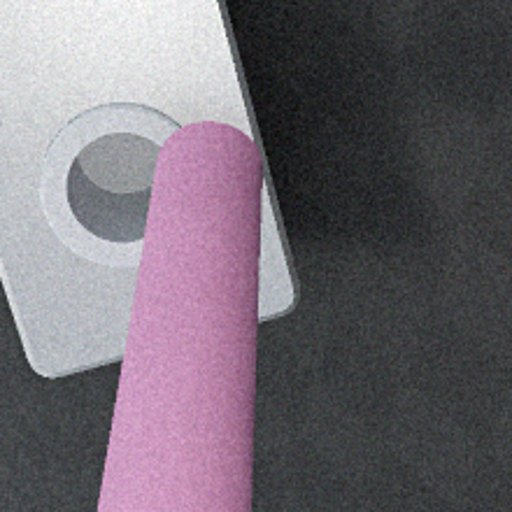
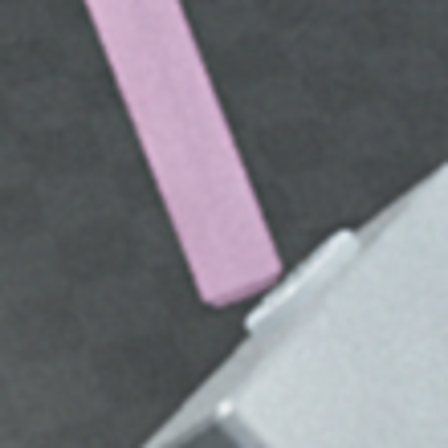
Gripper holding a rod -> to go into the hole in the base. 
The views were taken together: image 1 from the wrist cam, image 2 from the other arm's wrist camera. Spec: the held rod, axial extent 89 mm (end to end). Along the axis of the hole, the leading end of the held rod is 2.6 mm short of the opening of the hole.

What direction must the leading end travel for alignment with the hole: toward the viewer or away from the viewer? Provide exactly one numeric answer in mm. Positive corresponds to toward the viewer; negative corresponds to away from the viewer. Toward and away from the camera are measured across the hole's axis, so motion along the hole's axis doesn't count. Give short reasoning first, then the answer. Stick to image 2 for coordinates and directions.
Image 2: leading end at [246, 293], hole at [295, 277]
Image 1: leading end at [210, 160], hole at [122, 188]
Let g be the gap along the axis, d the offset away from image 2's camera, and s the offset to the right in image 2
s ≈ -6.7 mm
In image 2 it looks 3.2 mm out along the axis: 1.0 g + 0.07 d = 3.2
In image 1 it looks 10.1 mm across the axis (right is positive): 0.96 d - 0.27 s = 10.1
Solving: g = 2.6 mm, d = 8.6 mm
=> 8.6
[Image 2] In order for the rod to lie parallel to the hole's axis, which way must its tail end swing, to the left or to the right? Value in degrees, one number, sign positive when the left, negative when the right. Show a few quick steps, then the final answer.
Leading end at [246, 293]
30 mm back along its center line: [172, 104]
If it were straight, that would be at [107, 145]
The difference has a component of 76.0 px to the right
At about 6.79 px/mm, that's 76.0 / 6.79 = 11.2 mm
Its tail end leans asin(11.2 / 30) = 22° that way, so its leading end points to the left
=> 22
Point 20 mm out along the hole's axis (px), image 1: [121, 229]
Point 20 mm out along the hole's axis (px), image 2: [198, 174]
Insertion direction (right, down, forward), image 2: [0.69, 0.73, 0.03]
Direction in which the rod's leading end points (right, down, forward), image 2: [0.36, 0.93, 0.03]
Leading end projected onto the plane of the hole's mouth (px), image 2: [258, 306]
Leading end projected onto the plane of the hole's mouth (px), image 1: [209, 156]
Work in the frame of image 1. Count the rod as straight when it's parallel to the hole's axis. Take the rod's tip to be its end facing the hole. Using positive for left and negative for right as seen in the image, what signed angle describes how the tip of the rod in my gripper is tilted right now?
-6°
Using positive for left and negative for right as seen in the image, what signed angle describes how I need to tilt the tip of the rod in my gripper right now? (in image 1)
6°
